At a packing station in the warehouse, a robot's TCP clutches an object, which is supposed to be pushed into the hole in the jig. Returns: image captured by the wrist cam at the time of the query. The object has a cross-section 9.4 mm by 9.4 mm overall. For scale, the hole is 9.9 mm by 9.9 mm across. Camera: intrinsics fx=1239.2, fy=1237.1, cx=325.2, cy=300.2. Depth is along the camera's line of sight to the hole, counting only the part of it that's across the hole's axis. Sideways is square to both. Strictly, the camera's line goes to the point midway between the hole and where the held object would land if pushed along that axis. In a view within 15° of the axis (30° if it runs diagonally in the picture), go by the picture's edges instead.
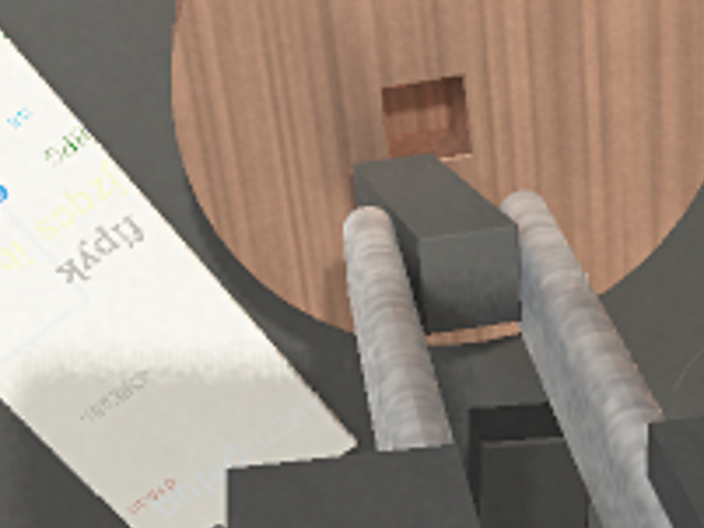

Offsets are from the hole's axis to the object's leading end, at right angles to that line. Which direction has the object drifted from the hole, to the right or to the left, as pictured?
It has drifted to the left.
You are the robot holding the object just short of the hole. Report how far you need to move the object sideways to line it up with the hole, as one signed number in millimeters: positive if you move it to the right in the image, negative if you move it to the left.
+7.3 mm
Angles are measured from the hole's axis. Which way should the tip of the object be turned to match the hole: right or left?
Right
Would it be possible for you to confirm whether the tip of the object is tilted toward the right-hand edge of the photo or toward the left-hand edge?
It is tilted toward the left-hand edge.
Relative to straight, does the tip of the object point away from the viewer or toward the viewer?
away
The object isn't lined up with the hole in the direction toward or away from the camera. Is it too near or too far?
Too far
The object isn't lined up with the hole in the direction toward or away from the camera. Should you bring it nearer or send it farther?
Nearer
